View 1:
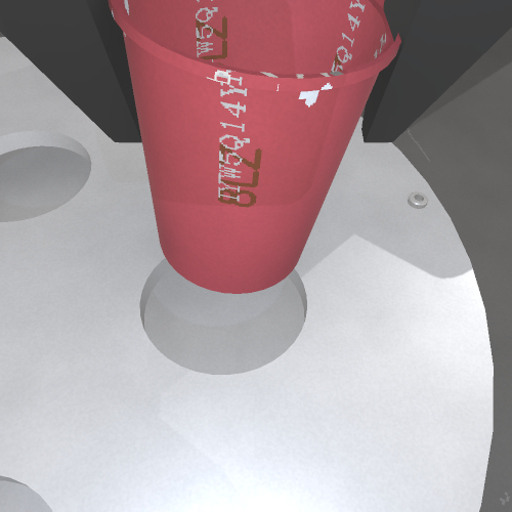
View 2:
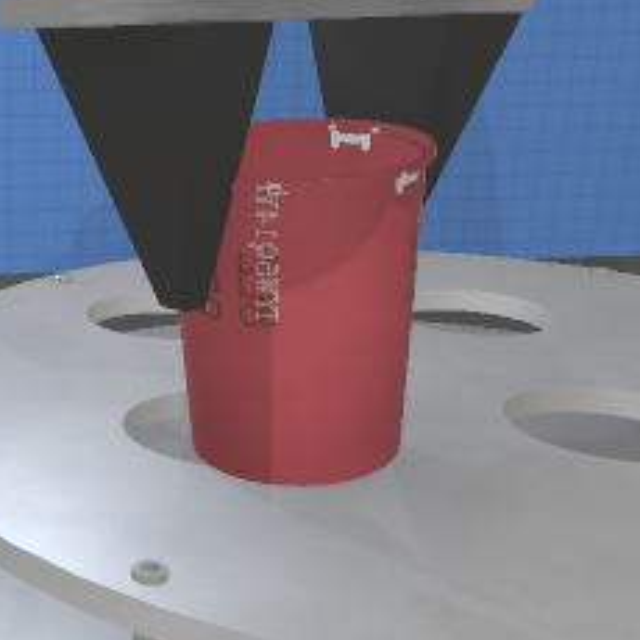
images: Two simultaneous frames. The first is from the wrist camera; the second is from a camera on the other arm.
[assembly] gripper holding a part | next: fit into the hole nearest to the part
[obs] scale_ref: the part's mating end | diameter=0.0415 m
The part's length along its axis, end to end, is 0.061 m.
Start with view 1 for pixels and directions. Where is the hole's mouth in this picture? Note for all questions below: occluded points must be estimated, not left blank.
(224, 299)
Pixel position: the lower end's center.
(232, 235)
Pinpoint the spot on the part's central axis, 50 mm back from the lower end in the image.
(252, 60)
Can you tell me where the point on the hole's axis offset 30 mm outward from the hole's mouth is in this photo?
(220, 219)
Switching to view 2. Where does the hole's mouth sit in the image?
(226, 426)
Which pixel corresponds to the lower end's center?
(294, 439)
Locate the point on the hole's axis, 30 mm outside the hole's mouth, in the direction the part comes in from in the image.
(233, 295)
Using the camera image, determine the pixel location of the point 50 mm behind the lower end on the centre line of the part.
(292, 204)
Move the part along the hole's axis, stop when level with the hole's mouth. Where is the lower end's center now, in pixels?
(292, 456)
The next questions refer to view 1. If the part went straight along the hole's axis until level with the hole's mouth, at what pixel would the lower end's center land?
(232, 244)
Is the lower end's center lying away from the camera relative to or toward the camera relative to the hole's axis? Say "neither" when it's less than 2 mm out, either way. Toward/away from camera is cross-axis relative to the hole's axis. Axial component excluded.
away
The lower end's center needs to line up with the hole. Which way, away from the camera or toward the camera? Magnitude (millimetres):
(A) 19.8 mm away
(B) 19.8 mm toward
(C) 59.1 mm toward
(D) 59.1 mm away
B
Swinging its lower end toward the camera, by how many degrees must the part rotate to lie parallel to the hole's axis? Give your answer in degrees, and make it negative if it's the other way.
1
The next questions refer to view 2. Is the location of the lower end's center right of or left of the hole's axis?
right
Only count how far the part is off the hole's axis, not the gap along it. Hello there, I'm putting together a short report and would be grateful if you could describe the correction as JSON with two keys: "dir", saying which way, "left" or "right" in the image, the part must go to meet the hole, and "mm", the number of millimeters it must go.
{"dir": "left", "mm": 14.1}
